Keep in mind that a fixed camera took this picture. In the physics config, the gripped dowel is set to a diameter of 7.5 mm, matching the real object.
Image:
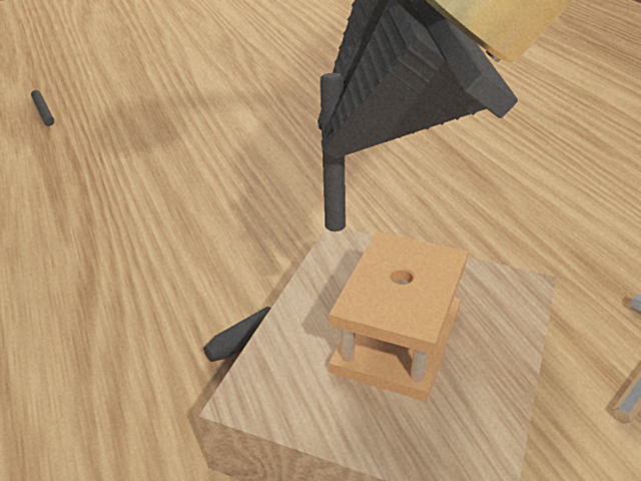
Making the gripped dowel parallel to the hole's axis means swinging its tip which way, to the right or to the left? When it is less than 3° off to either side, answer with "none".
none
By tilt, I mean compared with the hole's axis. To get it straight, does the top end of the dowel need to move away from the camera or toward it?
Toward
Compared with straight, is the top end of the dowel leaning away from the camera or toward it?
Away
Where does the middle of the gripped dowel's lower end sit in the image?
(335, 228)
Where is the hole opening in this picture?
(401, 275)
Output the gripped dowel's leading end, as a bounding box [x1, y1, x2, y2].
[327, 224, 343, 231]
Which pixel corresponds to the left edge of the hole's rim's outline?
(390, 275)
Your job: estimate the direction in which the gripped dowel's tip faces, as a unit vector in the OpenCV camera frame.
[0.03, 0.89, 0.46]
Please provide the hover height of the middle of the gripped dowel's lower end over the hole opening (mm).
21.7 mm
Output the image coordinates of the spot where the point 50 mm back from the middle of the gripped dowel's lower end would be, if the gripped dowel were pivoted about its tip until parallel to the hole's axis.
(336, 96)
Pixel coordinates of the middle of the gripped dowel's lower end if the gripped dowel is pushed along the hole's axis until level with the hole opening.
(335, 274)
